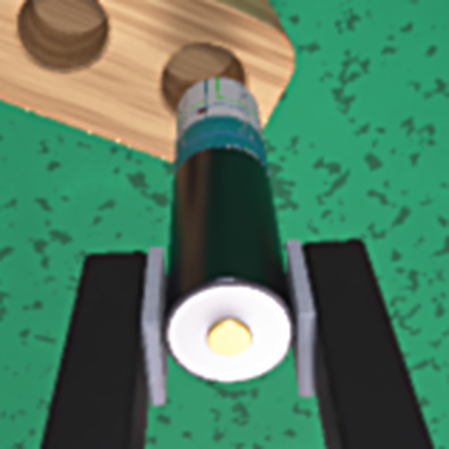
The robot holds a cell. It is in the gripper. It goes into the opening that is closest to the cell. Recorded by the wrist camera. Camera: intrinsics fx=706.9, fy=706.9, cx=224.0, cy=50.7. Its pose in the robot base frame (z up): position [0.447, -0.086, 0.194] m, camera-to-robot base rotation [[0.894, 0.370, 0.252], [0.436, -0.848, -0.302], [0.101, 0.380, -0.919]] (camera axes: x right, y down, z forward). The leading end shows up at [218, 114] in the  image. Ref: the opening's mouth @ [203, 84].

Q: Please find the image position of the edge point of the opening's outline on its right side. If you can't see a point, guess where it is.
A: [246, 76]
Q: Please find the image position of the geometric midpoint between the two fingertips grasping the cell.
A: [226, 281]
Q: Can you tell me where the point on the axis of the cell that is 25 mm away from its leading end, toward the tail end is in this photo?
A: [221, 175]
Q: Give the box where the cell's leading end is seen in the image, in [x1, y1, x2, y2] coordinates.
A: [177, 77, 259, 150]
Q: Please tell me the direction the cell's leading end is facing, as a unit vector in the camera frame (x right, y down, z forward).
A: [-0.03, -0.38, 0.92]
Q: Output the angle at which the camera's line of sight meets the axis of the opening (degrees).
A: 25
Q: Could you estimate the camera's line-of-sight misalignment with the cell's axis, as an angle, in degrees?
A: 28
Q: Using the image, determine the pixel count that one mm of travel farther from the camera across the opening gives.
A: 3.8
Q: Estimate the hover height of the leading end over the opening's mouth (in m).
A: 0.0115
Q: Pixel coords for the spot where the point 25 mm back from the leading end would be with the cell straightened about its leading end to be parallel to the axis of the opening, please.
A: [230, 175]
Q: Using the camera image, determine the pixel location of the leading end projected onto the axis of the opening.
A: [207, 106]
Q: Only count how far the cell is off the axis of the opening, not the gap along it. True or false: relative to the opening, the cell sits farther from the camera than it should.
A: True
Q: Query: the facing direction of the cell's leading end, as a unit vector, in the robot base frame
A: [0.06, 0.03, -1.00]
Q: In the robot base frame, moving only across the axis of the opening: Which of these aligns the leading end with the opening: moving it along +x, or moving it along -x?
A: -x
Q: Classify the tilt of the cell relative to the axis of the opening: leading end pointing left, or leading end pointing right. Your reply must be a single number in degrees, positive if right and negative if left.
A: 4
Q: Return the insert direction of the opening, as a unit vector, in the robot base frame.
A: [0.00, 0.00, -1.00]
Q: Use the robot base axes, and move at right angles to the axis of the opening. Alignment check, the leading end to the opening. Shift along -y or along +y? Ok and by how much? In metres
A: 0.0009 m +y
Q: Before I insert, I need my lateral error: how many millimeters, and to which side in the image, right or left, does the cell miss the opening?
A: 2.0 mm, right
